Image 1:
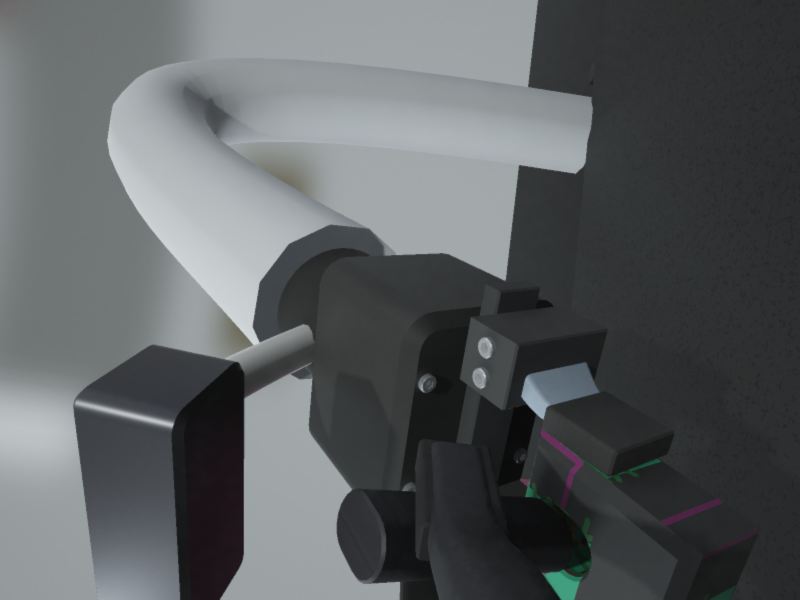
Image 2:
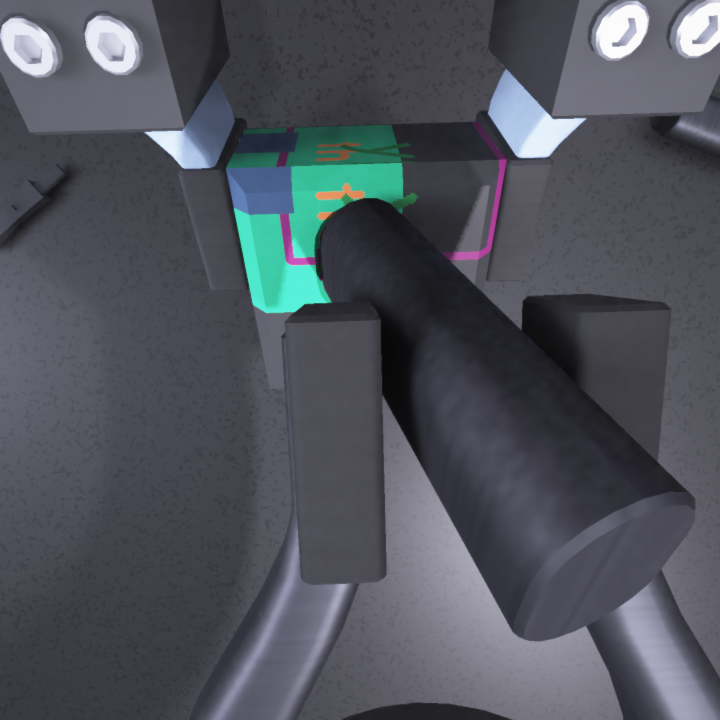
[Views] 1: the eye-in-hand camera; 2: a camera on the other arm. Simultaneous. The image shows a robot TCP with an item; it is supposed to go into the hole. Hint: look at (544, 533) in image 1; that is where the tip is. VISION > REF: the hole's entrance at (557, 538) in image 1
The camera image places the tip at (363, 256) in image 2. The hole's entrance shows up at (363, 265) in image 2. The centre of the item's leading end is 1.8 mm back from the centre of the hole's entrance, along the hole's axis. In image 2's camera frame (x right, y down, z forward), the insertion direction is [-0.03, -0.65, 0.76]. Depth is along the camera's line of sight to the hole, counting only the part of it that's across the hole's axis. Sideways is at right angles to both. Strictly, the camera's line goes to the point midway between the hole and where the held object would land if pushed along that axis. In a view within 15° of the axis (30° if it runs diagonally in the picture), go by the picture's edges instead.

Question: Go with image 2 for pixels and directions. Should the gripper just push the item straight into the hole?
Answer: No. Swing the item's rear end 17° left, pivoting on its tip. Shift the item 2.4 mm away from the camera. Then push it straight in.
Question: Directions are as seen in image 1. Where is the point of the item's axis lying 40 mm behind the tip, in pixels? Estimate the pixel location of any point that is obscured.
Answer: (397, 534)
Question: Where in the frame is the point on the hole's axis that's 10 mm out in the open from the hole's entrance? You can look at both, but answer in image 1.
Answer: (523, 551)
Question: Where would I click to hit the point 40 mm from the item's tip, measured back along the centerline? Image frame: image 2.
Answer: (530, 481)
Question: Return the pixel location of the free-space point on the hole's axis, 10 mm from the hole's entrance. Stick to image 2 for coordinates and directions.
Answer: (366, 304)
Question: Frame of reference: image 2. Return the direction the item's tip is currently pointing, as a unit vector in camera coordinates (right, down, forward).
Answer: [-0.32, -0.60, 0.74]
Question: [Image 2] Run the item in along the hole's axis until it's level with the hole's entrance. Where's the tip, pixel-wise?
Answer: (362, 250)
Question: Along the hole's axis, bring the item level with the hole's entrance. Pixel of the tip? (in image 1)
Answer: (550, 531)
